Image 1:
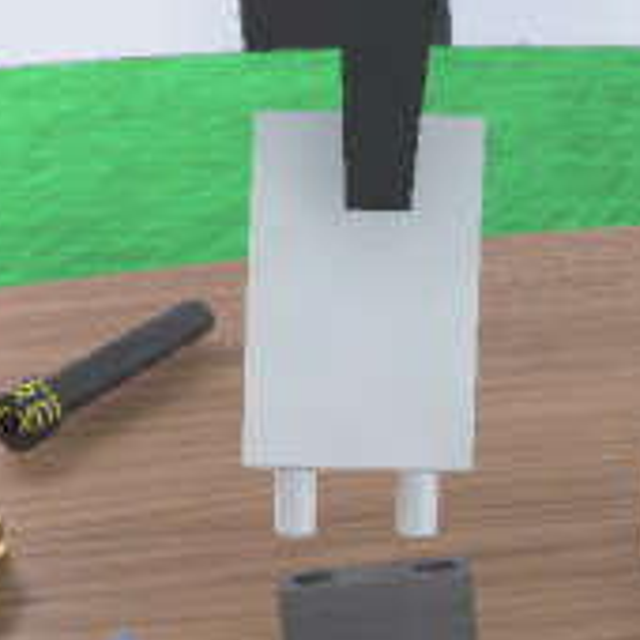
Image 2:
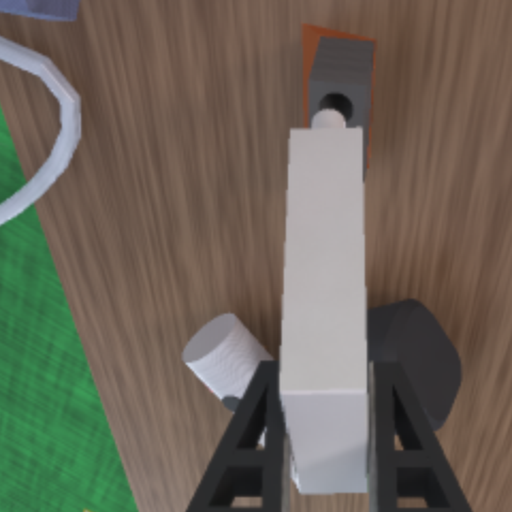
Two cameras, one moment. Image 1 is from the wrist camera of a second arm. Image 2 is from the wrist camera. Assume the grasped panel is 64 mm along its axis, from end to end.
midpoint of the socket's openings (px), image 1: (374, 572)
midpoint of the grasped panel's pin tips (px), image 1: (356, 535)
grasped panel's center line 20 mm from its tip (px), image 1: (358, 405)
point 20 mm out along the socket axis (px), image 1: (361, 446)
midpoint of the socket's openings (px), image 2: (335, 150)
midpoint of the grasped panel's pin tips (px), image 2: (330, 159)
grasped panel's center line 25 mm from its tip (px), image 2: (330, 257)
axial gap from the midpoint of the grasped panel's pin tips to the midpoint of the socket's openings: 6.2 mm
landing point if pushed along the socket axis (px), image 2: (335, 140)
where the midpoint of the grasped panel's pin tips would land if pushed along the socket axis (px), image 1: (360, 574)
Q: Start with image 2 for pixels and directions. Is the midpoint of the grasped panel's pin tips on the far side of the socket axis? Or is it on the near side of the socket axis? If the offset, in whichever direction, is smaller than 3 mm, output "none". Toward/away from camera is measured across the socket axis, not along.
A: none
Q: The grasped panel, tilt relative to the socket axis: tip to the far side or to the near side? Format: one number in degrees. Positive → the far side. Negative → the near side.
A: -5
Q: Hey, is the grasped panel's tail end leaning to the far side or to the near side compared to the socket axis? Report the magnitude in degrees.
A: 5 degrees to the far side
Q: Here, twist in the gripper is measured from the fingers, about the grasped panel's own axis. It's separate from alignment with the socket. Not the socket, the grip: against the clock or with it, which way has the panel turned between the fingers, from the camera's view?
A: against
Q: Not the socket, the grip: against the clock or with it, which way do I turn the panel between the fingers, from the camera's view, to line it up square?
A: with
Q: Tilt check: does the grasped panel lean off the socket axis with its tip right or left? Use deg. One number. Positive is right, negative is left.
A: -9
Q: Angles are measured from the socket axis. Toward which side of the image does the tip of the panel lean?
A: Left
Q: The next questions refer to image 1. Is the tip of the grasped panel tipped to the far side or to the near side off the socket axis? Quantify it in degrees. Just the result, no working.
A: 7 degrees to the near side
